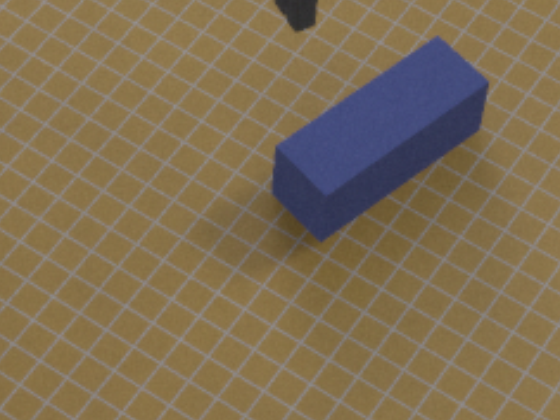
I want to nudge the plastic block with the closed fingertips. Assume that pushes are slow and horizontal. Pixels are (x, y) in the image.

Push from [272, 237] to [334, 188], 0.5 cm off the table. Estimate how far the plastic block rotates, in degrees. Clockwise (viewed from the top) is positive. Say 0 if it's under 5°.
0
